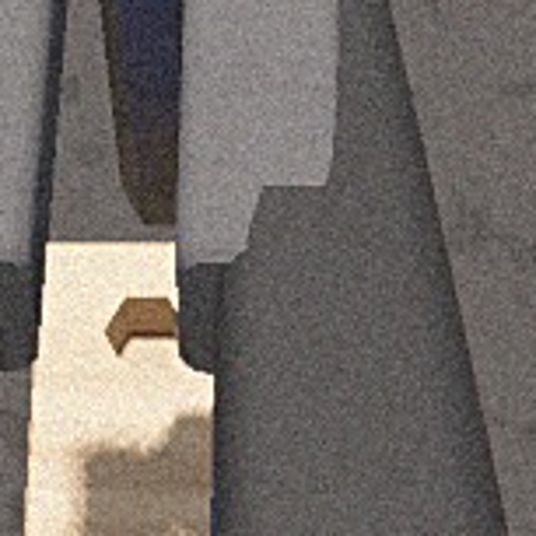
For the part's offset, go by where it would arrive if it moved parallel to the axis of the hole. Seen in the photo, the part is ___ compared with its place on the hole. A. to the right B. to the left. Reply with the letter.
A
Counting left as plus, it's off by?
-3.2 mm
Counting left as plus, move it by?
3.2 mm
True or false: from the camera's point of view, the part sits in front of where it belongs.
True
